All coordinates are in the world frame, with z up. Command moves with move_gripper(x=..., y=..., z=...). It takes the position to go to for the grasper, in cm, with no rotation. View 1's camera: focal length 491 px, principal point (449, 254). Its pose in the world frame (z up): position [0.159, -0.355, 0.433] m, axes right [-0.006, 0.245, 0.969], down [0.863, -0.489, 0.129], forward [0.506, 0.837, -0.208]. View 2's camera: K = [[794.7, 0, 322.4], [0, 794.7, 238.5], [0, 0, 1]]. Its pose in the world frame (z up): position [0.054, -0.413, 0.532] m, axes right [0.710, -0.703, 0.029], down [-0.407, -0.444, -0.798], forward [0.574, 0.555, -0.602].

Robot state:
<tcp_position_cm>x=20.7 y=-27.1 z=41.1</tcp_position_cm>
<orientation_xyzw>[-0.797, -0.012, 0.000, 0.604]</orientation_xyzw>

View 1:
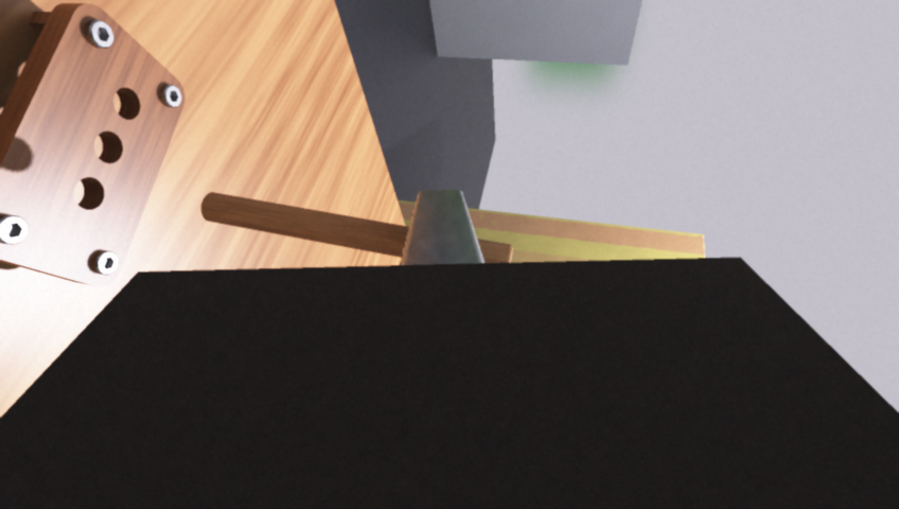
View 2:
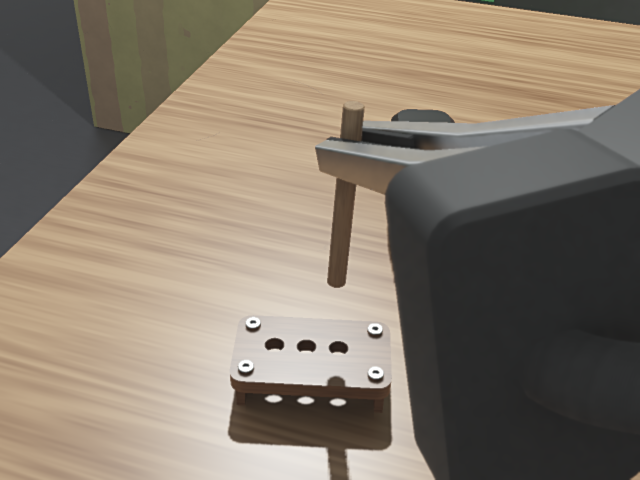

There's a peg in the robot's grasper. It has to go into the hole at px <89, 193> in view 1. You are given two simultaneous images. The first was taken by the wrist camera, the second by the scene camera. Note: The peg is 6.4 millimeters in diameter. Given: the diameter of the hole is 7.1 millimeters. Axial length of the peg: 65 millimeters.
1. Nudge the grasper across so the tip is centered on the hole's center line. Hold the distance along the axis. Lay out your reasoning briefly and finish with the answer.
Now at x=20.7 y=-27.1 z=41.1
Move by x=-0.2 y=-0.4 z=0.0
x: 20.7 - 0.2 = 20.5
y: -27.1 - 0.4 = -27.5
z: 41.1 + 0.0 = 41.1
=> move_gripper(x=20.5, y=-27.5, z=41.1)
